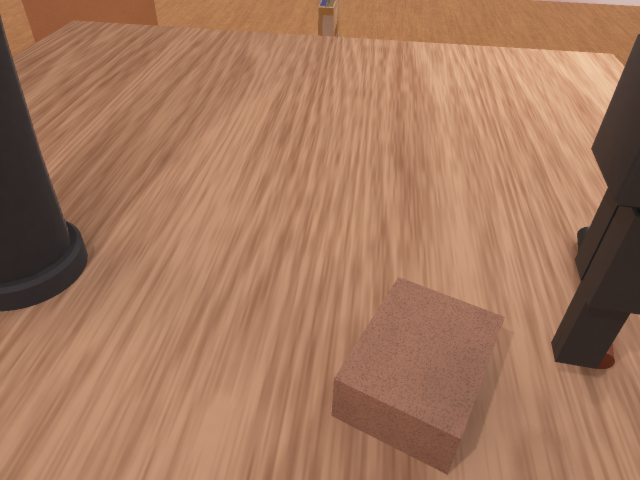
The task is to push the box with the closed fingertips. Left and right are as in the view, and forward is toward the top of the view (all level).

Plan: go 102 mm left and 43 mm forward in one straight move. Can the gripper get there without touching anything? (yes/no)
no
